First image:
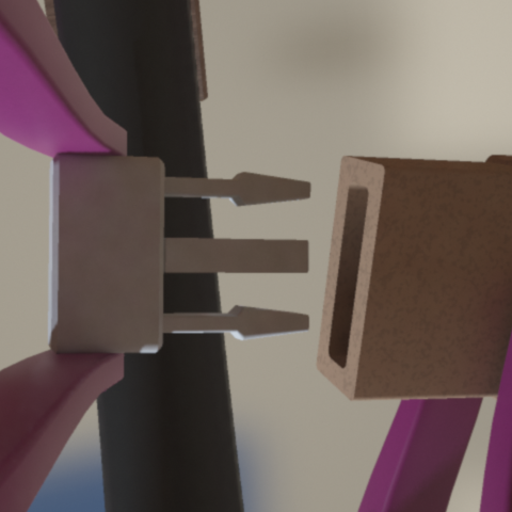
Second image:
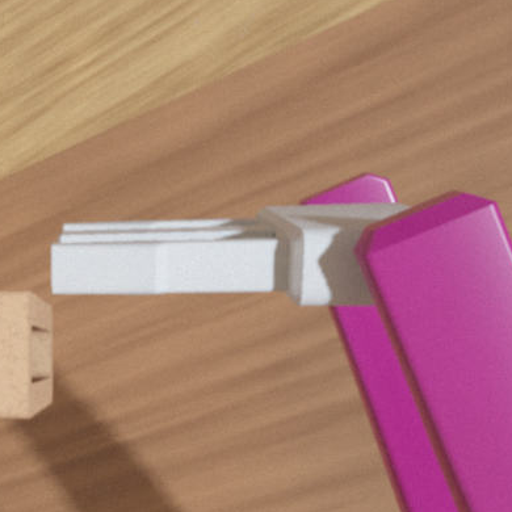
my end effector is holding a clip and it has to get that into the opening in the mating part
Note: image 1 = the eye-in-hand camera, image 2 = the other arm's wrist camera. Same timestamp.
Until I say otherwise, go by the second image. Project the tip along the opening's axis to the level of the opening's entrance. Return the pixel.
x=41, y=255

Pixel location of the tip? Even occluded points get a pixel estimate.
x=59, y=255

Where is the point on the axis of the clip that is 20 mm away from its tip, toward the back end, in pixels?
x=202, y=252

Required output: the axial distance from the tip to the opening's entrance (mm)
2.5

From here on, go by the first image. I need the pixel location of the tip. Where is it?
x=302, y=256

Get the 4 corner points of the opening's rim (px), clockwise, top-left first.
x=349, y=181, x=369, y=187, x=345, y=371, x=327, y=355

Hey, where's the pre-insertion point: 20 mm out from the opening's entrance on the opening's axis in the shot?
x=241, y=275

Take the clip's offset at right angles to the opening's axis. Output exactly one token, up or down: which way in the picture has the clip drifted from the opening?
up

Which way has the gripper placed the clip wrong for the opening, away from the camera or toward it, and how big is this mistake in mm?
Away from the camera, 14.0 mm.

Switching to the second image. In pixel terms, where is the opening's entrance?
x=41, y=354

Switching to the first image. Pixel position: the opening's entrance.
x=347, y=276

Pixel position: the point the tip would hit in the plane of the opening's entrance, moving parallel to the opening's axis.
x=314, y=256

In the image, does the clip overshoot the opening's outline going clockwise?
No.

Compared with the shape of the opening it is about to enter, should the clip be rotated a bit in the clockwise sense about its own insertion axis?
Yes

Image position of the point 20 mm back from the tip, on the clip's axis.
x=205, y=255
